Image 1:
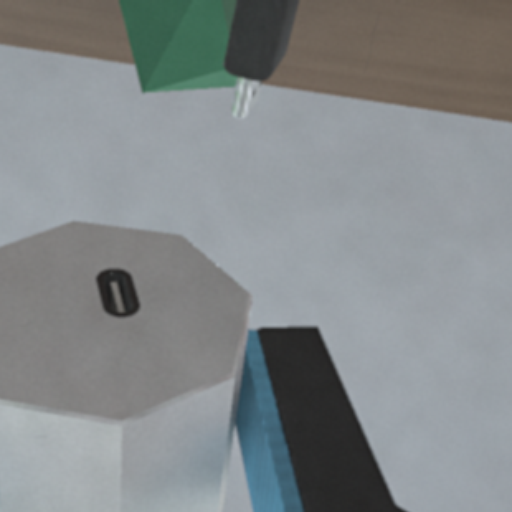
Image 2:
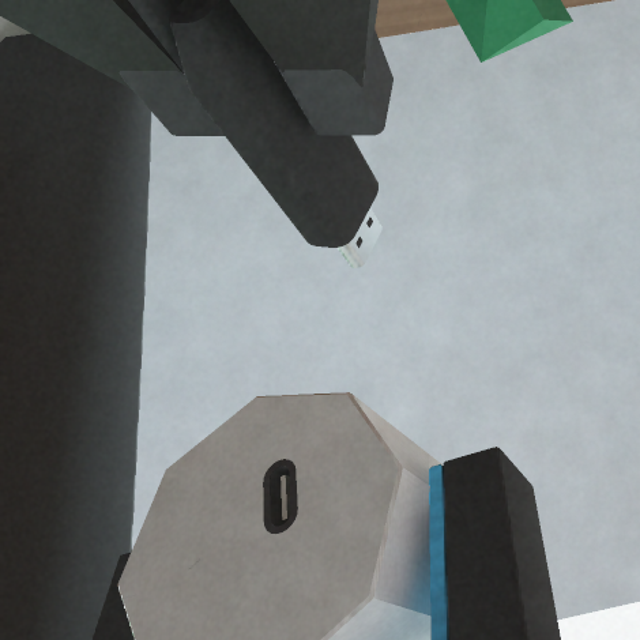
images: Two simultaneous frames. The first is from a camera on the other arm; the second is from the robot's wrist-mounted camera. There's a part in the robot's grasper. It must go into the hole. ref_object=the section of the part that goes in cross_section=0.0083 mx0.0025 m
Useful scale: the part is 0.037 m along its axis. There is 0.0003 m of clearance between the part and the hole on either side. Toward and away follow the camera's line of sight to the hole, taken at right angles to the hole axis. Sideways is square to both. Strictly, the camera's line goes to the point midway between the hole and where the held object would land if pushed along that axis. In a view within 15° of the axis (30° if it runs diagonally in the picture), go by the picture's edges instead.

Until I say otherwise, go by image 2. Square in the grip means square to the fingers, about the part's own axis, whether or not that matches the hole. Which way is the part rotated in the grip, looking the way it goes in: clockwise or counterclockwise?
clockwise
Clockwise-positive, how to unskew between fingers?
-12.4°
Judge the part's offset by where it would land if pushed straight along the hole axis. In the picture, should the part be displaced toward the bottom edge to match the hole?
Yes
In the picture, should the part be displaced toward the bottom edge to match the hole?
Yes
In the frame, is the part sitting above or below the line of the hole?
Above
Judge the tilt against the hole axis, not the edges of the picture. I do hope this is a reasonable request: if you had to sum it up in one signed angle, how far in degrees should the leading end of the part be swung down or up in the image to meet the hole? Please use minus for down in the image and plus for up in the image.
+4.5°
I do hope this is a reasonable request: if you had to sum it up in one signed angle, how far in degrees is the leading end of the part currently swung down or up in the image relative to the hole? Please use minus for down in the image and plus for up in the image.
-4.5°
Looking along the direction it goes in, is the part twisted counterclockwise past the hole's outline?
No.
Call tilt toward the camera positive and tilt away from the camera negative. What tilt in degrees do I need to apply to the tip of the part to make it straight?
+4.3°
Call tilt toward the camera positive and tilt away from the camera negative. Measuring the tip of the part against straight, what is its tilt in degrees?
-4.3°
